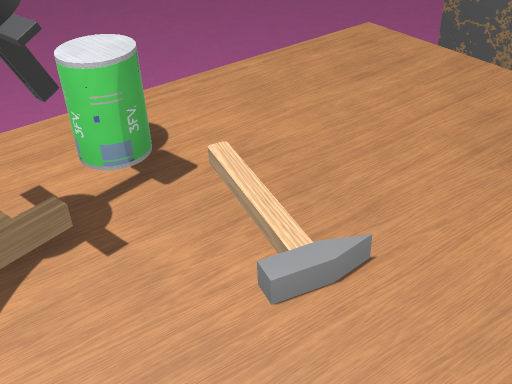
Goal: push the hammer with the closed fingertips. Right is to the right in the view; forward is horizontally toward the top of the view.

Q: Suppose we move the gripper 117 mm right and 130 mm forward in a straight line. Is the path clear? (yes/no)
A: yes
